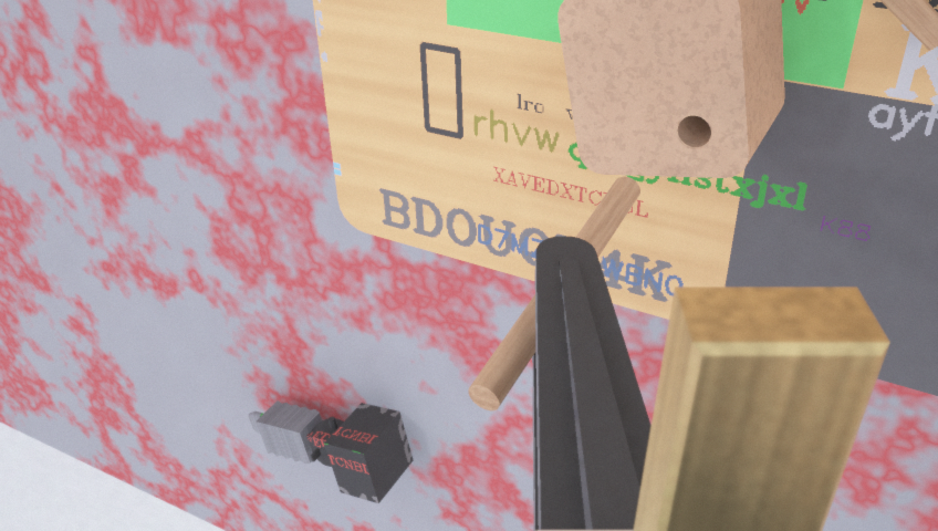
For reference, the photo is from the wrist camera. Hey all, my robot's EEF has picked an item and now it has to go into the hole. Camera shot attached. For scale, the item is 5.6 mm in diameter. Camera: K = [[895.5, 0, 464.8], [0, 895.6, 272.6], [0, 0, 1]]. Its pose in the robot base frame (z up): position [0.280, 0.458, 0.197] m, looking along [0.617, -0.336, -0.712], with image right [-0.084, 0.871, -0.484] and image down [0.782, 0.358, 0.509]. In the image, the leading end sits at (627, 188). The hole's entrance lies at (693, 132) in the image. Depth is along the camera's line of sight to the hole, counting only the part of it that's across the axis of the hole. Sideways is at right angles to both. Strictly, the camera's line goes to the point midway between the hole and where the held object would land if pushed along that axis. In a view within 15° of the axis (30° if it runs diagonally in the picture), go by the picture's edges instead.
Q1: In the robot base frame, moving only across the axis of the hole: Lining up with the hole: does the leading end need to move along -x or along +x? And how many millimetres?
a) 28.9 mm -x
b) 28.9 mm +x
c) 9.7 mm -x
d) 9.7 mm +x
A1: c

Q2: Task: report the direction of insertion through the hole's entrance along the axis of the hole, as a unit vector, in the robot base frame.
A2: [0.00, 0.00, -1.00]

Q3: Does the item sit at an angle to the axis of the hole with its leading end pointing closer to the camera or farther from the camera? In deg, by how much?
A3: closer, 7 degrees

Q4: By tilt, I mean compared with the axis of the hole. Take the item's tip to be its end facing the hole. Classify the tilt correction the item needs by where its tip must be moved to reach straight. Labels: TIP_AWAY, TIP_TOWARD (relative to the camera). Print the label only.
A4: TIP_AWAY

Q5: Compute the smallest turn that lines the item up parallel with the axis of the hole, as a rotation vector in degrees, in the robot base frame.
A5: [0, -8, 0]

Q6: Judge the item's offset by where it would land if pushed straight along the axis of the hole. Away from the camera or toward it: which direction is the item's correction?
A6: Toward the camera.

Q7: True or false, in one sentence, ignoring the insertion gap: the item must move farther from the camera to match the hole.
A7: False, it must not move farther from the camera.

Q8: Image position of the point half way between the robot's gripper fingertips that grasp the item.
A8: (560, 273)

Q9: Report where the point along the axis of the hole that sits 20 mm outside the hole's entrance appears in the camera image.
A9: (661, 175)

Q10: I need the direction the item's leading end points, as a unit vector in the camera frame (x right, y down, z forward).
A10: [0.49, -0.61, 0.63]

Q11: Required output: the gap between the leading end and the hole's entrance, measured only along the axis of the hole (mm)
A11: 12.7 mm

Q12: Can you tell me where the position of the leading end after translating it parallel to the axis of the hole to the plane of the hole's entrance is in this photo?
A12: (648, 161)
